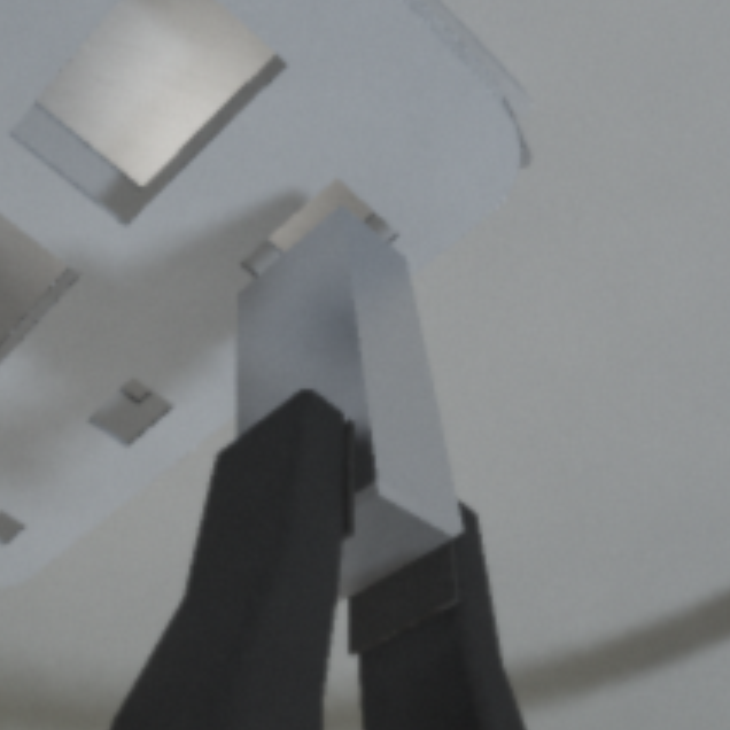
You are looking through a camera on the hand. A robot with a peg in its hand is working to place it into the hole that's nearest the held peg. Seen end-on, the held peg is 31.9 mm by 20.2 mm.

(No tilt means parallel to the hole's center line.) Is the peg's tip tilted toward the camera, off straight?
Yes.
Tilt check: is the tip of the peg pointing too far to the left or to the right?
left
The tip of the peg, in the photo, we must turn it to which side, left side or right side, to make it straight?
right
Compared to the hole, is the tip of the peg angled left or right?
Left.
